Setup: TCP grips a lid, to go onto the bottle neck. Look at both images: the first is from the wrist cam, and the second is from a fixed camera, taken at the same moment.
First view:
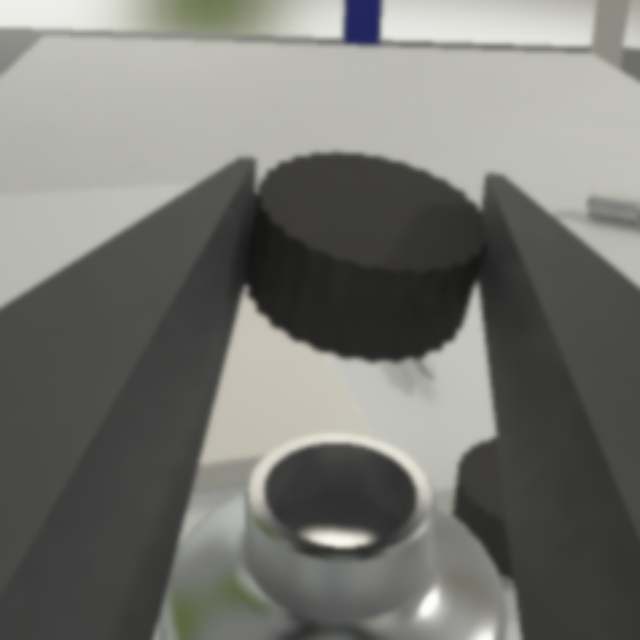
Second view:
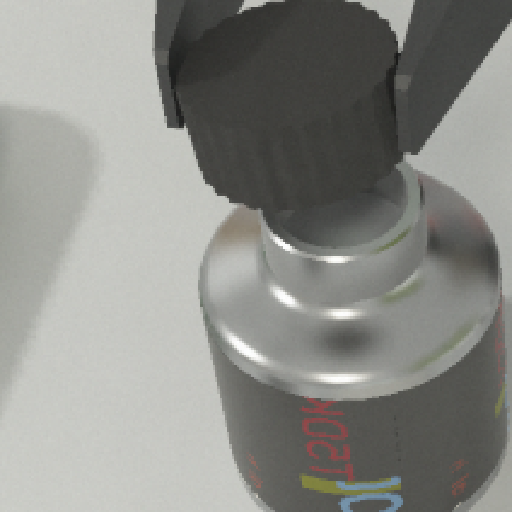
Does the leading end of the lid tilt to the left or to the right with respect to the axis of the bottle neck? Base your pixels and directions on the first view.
left

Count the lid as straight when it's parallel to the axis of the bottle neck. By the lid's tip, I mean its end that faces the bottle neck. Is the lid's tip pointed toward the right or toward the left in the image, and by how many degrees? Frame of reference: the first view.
Toward the left, 8°

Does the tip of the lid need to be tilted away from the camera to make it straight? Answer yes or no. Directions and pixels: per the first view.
no

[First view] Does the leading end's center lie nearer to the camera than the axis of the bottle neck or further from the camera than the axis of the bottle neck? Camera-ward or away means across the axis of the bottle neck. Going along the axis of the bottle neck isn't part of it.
further

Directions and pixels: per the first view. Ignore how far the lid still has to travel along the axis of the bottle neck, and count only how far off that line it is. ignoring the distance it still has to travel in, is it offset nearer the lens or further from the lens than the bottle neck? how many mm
further from the lens, 15 mm
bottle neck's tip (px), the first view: [340, 488]
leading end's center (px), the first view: [355, 290]
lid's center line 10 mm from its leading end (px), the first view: [366, 240]
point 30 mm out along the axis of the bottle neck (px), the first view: [350, 326]
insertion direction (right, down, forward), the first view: [-0.05, 0.95, 0.32]
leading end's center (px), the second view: [306, 141]
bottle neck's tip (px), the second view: [340, 197]
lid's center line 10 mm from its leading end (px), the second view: [294, 94]
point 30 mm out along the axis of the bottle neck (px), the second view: [325, 78]
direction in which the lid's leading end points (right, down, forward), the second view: [0.12, 0.69, 0.71]
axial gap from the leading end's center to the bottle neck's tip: 29 mm
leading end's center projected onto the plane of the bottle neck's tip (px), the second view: [322, 254]
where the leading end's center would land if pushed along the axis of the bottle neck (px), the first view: [345, 435]

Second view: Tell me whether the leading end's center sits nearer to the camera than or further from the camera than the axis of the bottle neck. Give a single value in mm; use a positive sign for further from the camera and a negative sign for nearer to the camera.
-14

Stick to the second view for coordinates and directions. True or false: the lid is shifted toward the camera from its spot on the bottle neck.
True

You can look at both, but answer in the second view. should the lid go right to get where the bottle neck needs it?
yes
